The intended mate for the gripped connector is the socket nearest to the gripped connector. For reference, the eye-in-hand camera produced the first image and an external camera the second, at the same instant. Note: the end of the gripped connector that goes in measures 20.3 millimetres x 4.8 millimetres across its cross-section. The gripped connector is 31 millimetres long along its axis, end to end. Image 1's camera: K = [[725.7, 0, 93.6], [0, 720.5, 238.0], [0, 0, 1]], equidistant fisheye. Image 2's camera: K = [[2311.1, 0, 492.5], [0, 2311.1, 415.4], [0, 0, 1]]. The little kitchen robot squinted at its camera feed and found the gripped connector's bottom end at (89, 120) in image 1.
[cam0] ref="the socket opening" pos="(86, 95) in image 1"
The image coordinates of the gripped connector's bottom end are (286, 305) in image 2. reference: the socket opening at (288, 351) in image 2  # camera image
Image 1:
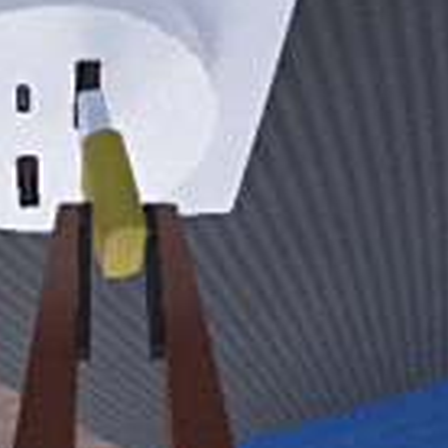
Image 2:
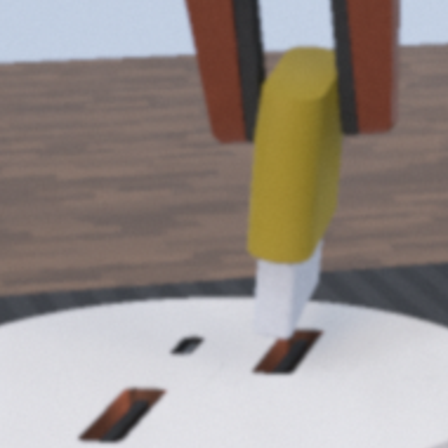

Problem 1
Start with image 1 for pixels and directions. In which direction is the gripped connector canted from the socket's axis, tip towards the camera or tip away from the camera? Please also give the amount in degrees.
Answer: 8° towards

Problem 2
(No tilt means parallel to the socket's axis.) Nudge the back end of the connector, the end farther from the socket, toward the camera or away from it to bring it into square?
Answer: Toward the camera

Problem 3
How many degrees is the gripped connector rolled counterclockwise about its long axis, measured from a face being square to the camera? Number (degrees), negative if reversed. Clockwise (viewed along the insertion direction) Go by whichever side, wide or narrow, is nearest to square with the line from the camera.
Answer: -9

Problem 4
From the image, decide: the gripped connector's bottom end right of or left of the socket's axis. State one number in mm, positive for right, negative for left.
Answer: -0.1

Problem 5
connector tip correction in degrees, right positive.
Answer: 6

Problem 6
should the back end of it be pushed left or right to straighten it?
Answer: left
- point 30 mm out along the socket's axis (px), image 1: (101, 210)
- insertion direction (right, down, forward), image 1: [-0.10, -0.83, 0.55]
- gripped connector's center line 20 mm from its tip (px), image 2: (298, 158)
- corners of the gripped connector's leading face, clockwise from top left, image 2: (283, 273), (319, 279), (289, 340), (251, 334)
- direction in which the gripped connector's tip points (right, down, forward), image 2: [-0.11, 0.89, 0.44]
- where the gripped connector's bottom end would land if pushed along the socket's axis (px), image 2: (287, 353)
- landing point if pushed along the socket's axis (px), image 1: (86, 98)
